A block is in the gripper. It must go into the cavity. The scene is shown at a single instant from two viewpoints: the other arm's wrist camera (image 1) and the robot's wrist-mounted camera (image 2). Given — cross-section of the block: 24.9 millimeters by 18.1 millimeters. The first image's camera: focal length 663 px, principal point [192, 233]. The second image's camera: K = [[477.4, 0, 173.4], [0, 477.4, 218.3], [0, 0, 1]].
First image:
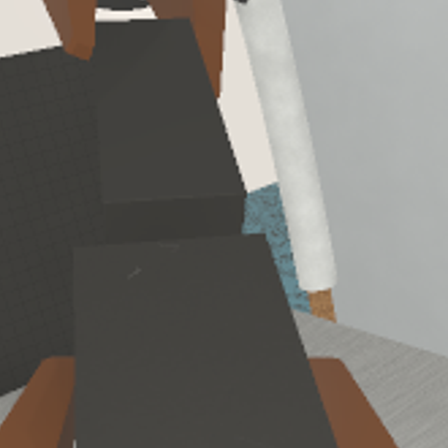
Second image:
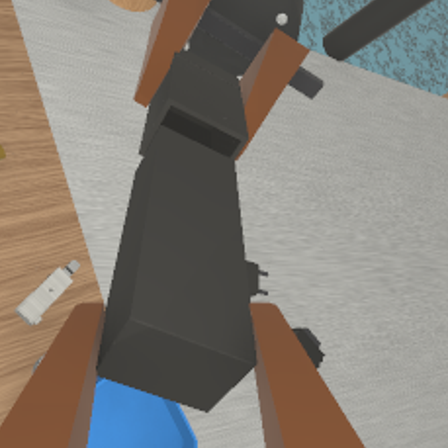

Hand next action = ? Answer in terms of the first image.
Shift the block 2.4 mm left and 0.8 mm toward the camera. Then guide it straight in.
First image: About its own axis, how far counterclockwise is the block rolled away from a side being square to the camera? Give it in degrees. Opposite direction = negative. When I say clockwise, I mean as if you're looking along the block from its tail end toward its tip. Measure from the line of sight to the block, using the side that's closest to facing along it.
8
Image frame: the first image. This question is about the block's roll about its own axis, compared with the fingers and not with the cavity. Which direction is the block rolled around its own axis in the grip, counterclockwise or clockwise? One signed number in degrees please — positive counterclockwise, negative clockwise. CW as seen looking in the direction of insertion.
-27
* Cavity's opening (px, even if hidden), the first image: [170, 291]
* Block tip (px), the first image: [175, 237]
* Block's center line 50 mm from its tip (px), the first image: [149, 97]
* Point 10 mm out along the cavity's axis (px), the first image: [164, 250]
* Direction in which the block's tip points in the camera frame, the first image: [0.14, 0.65, -0.74]
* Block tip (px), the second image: [184, 165]
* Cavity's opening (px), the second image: [192, 146]
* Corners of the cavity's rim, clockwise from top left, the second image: [170, 105], [241, 140], [212, 184], [145, 152]
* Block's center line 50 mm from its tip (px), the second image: [177, 280]
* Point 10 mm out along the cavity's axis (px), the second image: [192, 161]
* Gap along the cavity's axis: 13.7 mm
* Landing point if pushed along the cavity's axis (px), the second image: [185, 144]
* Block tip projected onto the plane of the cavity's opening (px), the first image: [185, 292]
